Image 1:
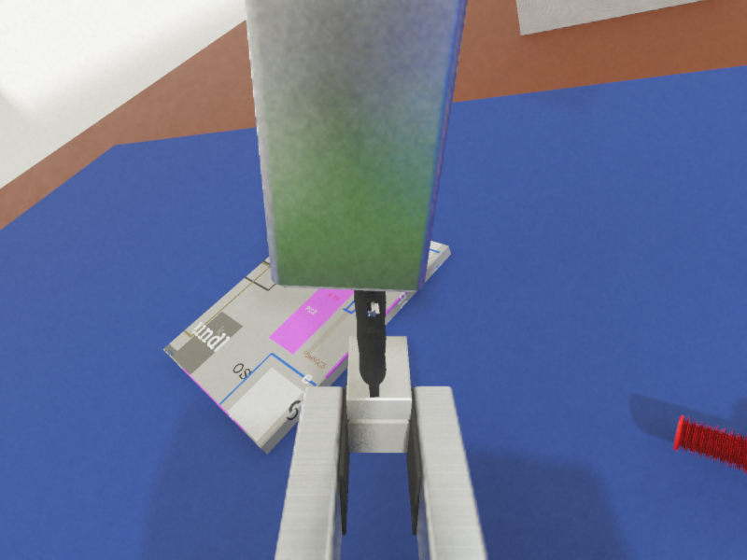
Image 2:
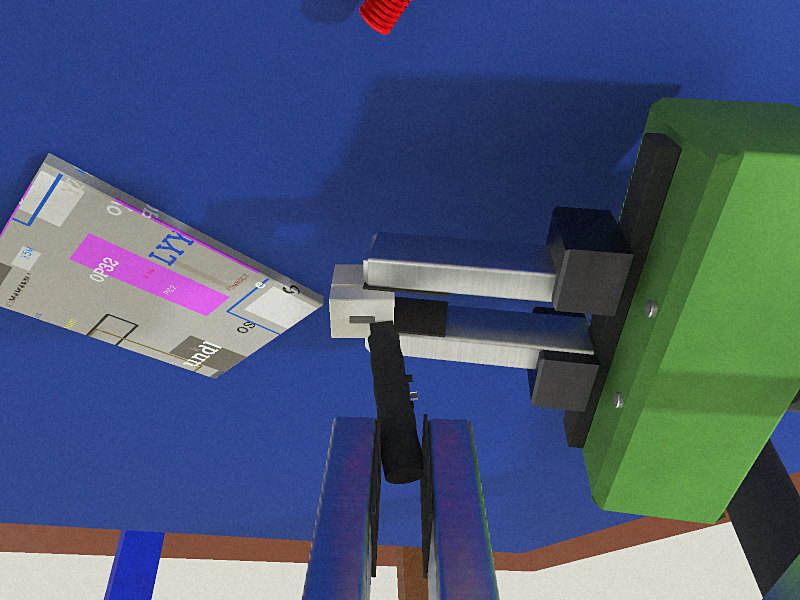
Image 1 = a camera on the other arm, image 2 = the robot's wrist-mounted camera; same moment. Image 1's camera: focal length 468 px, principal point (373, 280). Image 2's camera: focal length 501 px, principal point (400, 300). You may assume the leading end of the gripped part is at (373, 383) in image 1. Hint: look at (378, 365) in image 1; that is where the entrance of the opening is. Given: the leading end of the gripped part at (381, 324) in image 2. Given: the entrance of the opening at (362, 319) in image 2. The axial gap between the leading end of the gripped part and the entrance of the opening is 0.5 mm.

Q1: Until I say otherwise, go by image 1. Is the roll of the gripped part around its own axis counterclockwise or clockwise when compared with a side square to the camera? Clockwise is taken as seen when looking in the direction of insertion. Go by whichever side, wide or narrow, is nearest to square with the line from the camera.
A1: Counterclockwise
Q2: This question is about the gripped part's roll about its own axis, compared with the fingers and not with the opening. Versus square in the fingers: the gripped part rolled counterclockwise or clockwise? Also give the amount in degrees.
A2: Counterclockwise, 5°
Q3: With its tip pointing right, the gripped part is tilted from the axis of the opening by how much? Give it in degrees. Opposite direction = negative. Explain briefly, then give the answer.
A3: Tip at (373, 383)
30 mm back along its center line: (369, 296)
If it were straight, that would be at (373, 284)
The difference has a component of 3.3 px left
At about 5.29 px/mm, that's 3.3 / 5.29 = 0.6 mm
Its tail end leans asin(0.6 / 30) = 1° that way, so its tip points right
=> +1
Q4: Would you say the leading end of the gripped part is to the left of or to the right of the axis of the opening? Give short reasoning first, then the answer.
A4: Tip at (373, 383), opening at (378, 365)
Gap along the axis ≈ 0.5 mm
Pushed straight in, it lands at (373, 385)
Its miss has a component of 5.2 px left
Scale that way ≈ 4.2 px/mm
Offset = 5.2 / 4.2 = 1.2 mm
=> Left
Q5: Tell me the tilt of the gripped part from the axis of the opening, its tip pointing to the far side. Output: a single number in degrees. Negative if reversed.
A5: +6
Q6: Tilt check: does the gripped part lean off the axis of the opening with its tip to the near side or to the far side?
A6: Far side
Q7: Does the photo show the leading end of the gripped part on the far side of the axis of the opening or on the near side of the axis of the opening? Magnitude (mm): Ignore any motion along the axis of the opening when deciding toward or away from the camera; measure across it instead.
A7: Near side, 6.1 mm
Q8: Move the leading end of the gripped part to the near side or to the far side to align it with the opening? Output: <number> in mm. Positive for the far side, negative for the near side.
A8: +6.1
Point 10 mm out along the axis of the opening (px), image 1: (378, 336)
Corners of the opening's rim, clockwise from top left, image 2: (349, 316), (374, 316), (375, 323), (349, 323)
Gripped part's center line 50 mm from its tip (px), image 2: (401, 453)
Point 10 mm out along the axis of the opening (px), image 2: (360, 339)
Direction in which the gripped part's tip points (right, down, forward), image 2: [-0.12, -0.56, 0.82]
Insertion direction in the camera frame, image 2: [-0.02, -0.55, 0.84]
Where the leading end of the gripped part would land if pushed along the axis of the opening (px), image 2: (381, 323)
